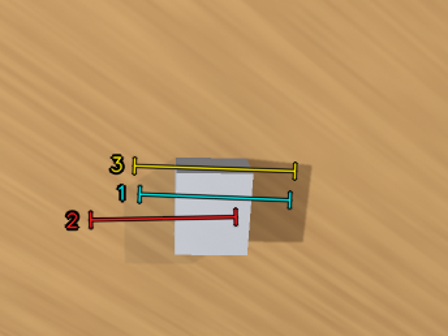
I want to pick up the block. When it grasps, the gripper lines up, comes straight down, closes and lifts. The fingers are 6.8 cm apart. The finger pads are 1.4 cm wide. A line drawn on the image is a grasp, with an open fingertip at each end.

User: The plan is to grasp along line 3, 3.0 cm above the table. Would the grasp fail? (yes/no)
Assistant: yes
